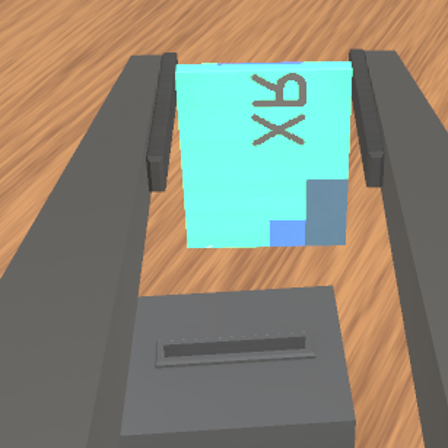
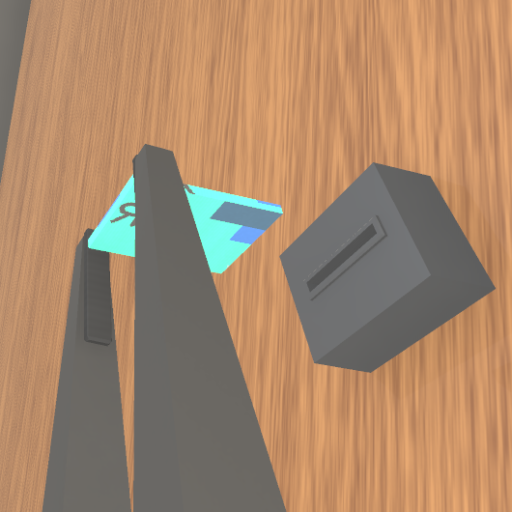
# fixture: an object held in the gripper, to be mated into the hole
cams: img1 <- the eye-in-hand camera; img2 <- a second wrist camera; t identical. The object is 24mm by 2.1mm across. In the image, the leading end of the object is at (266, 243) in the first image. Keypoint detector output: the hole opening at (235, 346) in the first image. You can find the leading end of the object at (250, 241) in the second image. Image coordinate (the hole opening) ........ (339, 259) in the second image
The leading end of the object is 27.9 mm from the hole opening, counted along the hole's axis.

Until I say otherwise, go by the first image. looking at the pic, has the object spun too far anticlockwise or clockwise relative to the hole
clockwise

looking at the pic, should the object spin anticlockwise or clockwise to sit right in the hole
anticlockwise

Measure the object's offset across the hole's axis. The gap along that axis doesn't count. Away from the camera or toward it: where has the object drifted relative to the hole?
Toward it

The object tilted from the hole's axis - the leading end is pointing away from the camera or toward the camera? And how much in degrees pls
0°

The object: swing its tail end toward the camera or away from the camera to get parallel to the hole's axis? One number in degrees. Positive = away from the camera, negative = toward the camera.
0

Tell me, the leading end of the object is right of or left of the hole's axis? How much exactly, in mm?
6 mm right

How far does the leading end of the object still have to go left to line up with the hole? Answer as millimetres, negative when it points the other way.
6

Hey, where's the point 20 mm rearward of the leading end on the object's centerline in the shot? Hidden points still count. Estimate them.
(264, 137)

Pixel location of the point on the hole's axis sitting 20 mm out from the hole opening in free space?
(231, 260)

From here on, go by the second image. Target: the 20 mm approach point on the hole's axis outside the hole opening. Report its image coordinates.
(262, 243)

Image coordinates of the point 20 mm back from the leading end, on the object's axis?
(163, 223)

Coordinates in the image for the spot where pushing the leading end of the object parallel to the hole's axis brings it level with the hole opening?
(362, 264)

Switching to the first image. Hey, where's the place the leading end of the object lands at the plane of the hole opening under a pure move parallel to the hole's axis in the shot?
(268, 367)
